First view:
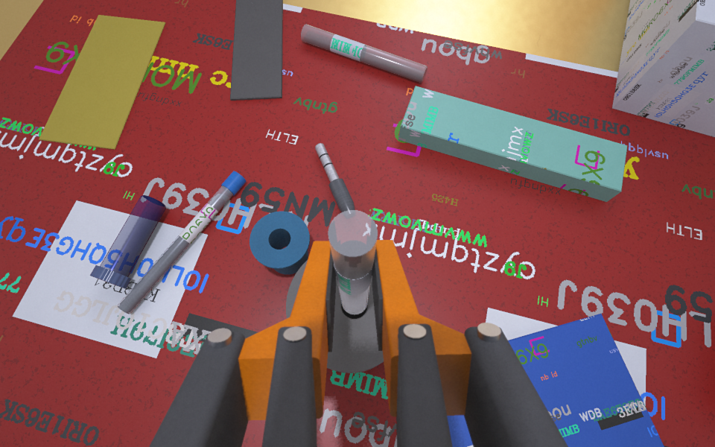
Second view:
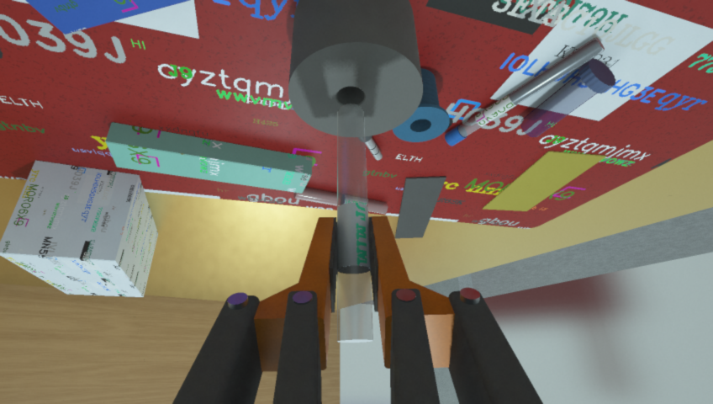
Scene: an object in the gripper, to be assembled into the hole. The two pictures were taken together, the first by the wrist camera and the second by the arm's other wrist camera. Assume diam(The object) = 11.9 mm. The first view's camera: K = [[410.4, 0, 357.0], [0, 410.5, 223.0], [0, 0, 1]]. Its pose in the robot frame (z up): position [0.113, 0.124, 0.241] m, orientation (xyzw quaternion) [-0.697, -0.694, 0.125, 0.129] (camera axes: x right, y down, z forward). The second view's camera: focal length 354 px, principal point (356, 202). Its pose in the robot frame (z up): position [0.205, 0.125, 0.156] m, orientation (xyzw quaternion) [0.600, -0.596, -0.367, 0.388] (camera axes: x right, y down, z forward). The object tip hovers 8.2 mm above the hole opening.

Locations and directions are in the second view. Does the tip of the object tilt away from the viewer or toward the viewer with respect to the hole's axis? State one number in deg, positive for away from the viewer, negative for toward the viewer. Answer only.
0
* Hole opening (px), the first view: (354, 305)
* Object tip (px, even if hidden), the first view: (354, 301)
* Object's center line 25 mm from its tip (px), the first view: (354, 290)
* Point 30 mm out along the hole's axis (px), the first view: (354, 292)
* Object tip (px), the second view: (350, 111)
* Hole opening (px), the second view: (350, 97)
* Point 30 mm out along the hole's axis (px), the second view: (351, 153)
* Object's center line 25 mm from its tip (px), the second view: (351, 159)
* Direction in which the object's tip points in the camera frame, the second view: [-0.02, -0.90, 0.43]
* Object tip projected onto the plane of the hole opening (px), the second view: (350, 97)
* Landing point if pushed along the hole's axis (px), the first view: (354, 304)
